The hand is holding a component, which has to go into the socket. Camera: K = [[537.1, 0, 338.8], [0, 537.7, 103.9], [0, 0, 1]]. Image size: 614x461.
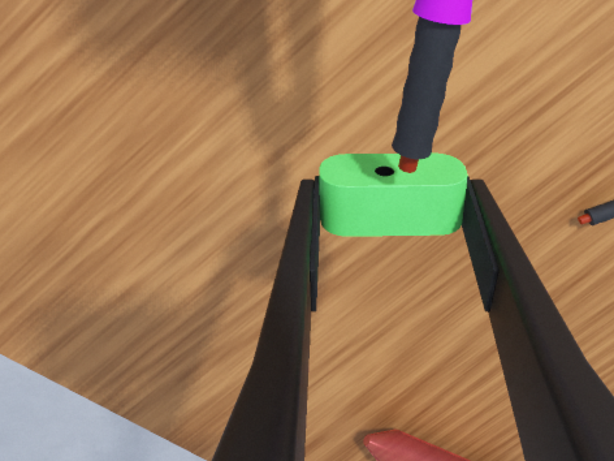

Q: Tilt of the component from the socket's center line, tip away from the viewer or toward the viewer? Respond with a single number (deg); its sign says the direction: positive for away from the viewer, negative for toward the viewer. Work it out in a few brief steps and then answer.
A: Tip at (407, 168)
30 mm back along its center line: (432, 53)
If it were straight, that would be at (413, 51)
The difference has a component of 0.4 px toward the viewer
At about 1.43 px/mm, that's 0.4 / 1.43 = 0.3 mm
Its rear end leans asin(0.3 / 30) = 1° that way, so its tip points away from the viewer
=> 1
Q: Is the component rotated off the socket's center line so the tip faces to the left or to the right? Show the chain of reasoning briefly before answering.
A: Tip at (407, 168)
30 mm back along its center line: (432, 53)
If it were straight, that would be at (413, 51)
The difference has a component of 19.0 px to the right
At about 4.56 px/mm, that's 19.0 / 4.56 = 4.2 mm
Its rear end leans asin(4.2 / 30) = 8° that way, so its tip points to the left
=> Left
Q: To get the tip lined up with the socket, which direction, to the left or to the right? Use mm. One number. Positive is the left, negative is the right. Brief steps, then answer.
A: Tip at (407, 168), socket at (384, 171)
Gap along the axis ≈ 8.8 mm
Pushed straight in, it lands at (405, 198)
Its miss has a component of 22.1 px to the right
Scale that way ≈ 3.83 px/mm
Offset = 22.1 / 3.83 = 5.8 mm
=> 5.8
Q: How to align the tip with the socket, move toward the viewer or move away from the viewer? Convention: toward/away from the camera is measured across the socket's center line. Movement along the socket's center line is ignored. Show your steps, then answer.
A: Tip at (407, 168), socket at (384, 171)
Gap along the axis ≈ 8.8 mm
Pushed straight in, it lands at (405, 198)
Its miss has a component of 25.8 px toward the viewer
Scale that way ≈ 2.05 px/mm
Offset = 25.8 / 2.05 = 12.6 mm
=> Away
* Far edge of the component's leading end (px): (407, 163)
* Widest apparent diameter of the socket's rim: 19 px
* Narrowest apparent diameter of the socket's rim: 10 px
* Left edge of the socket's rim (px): (375, 170)
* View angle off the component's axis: 59 degrees
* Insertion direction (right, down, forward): [0.00, 0.91, 0.41]
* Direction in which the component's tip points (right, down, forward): [-0.13, 0.89, 0.43]
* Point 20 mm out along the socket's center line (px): (387, 104)
